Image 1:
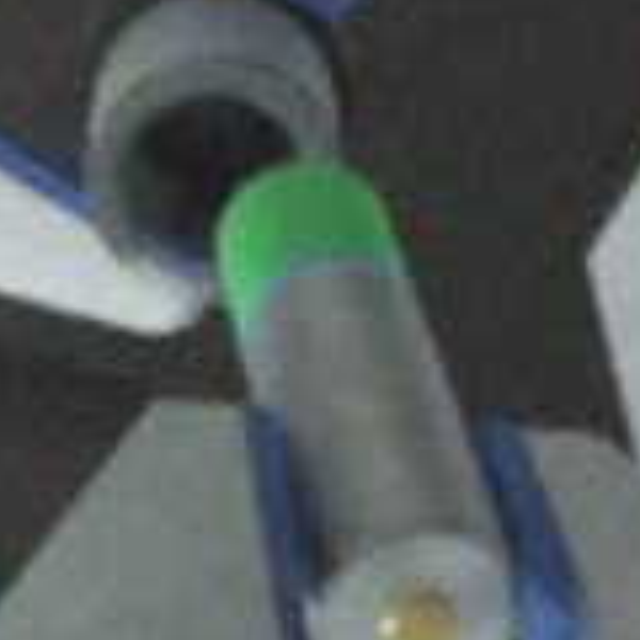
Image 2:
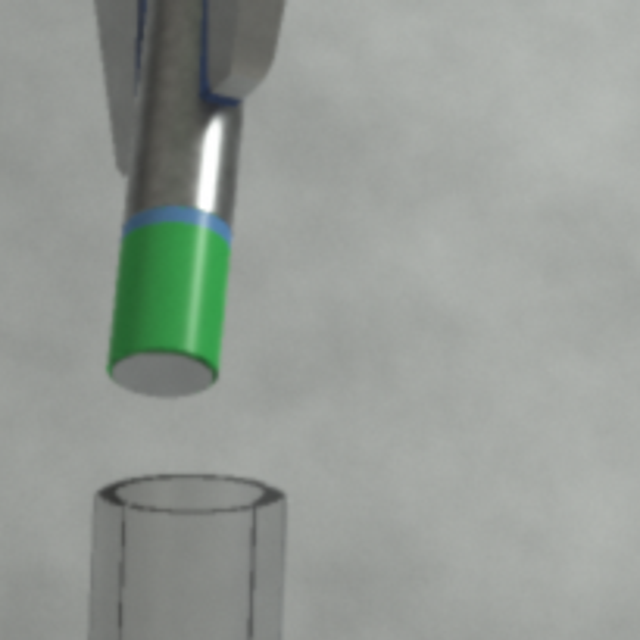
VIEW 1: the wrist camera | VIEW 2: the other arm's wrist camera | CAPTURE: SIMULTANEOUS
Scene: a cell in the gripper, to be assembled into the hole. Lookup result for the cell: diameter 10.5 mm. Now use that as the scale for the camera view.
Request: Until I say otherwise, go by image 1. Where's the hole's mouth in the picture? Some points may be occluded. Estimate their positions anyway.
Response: (214,184)
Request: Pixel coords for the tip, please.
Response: (301,236)
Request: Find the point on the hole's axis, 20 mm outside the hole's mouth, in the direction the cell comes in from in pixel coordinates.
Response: (217,277)
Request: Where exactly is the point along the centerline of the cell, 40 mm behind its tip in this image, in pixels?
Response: (404,574)
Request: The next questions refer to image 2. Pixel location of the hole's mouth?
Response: (189,494)
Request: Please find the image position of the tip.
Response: (161,376)
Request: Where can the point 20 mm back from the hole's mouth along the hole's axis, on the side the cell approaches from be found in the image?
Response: (197,277)
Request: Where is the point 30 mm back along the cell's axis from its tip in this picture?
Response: (191,89)
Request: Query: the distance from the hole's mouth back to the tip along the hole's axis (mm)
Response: 12.2 mm
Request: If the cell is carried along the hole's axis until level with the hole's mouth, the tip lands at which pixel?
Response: (157,504)
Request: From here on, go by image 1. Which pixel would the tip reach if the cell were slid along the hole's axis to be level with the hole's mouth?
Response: (294,182)
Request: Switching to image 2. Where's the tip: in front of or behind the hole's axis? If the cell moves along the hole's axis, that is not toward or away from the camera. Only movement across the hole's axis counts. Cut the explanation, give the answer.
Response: Behind
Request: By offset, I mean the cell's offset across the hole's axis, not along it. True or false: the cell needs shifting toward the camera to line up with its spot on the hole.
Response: True
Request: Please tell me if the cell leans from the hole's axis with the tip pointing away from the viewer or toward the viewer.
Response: Toward
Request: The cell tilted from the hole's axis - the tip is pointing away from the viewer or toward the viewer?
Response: Toward
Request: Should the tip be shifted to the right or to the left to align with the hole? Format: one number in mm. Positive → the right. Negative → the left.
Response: 2.9
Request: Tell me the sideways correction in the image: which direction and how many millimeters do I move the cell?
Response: Right, 2.9 mm
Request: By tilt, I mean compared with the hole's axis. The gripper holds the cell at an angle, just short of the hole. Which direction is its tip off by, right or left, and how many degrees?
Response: Left, 3 degrees
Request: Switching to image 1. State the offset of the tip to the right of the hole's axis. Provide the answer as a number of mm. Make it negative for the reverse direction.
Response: 5.3
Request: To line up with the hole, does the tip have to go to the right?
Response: No
